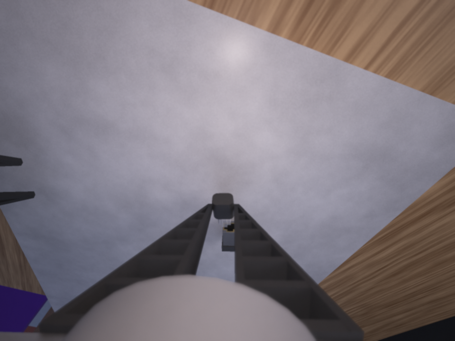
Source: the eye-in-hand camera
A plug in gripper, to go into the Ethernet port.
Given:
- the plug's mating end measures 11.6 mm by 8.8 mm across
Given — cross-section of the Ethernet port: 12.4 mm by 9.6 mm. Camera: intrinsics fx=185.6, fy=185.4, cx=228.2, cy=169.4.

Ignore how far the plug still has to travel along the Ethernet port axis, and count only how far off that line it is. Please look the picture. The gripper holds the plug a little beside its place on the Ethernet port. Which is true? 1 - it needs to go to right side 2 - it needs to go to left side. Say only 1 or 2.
1
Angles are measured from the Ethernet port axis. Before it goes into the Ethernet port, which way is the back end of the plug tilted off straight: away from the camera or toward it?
The back end is tilted 11° toward the camera.
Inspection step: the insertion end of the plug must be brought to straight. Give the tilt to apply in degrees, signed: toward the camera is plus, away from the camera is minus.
11°
